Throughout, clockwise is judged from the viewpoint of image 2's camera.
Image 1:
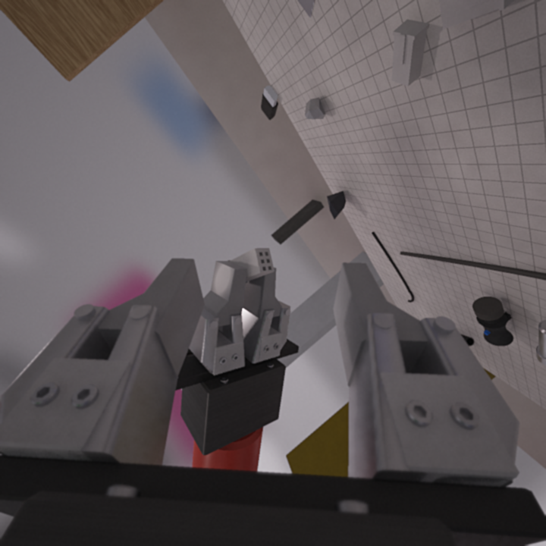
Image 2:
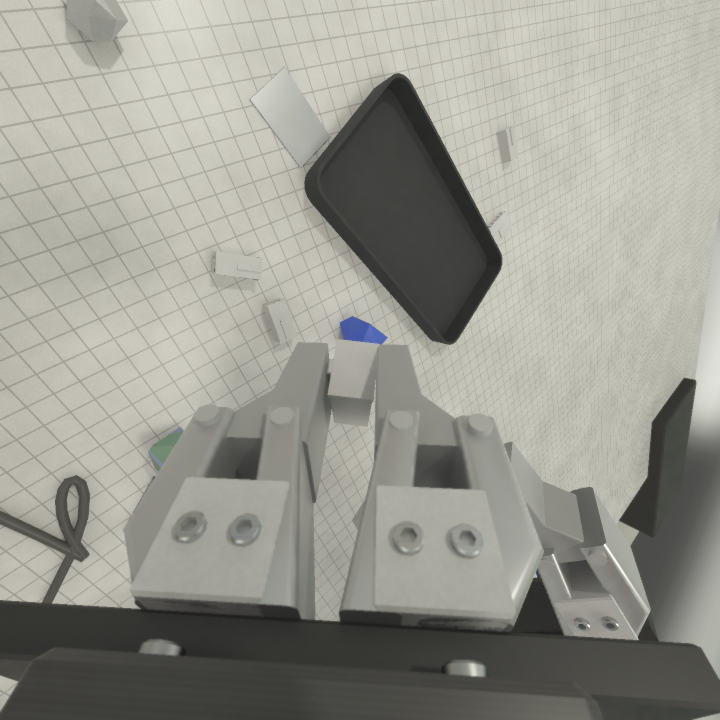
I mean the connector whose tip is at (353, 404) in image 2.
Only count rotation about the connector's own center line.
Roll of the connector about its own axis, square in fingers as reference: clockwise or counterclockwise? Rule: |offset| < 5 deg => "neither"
neither
